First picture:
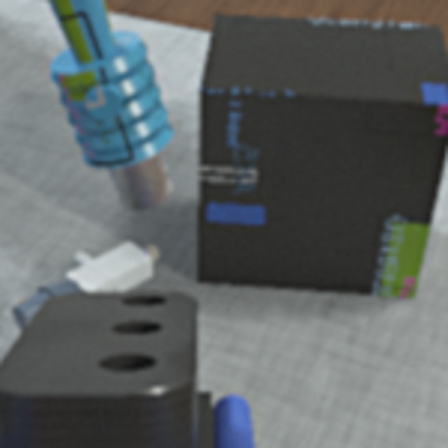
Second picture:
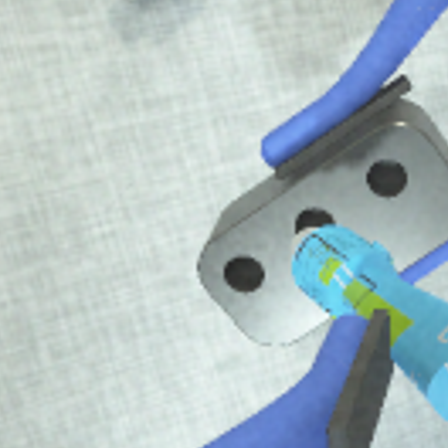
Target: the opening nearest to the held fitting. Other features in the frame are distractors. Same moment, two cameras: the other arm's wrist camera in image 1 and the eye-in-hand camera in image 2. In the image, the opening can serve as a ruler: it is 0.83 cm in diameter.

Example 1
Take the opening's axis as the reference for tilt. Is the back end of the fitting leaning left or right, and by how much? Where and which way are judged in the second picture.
Right, 26°

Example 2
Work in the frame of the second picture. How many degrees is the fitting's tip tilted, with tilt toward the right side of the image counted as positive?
-26°

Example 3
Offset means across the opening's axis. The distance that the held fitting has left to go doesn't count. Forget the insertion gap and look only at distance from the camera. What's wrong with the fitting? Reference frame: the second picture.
Too close to the camera.

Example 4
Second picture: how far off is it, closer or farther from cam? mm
closer, 3.3 mm

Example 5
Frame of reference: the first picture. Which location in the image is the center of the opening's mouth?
x=137, y=327

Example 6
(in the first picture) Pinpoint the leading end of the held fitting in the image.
x=146, y=196

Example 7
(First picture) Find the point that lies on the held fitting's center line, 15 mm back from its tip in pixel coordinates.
x=114, y=105

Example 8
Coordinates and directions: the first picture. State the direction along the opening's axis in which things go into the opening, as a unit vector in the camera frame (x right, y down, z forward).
[0.01, 0.96, 0.27]

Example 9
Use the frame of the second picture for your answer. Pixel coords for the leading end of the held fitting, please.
x=309, y=247

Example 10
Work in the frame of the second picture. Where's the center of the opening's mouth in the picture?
x=315, y=226

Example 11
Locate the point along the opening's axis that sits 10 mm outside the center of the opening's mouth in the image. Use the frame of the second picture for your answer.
x=311, y=243

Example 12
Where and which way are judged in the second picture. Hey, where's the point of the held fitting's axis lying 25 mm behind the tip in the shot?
x=368, y=293

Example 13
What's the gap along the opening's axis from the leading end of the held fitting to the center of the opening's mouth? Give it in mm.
21.3 mm

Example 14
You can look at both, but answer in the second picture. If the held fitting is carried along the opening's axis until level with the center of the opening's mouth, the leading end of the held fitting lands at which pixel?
x=317, y=212

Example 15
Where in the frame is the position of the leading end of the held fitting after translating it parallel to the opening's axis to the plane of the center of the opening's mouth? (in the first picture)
x=150, y=331

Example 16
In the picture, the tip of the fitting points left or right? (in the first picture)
right

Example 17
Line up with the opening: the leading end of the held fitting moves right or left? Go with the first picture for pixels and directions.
left

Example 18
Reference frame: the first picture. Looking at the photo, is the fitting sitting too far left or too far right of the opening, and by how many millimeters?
Too far right, 2.1 mm
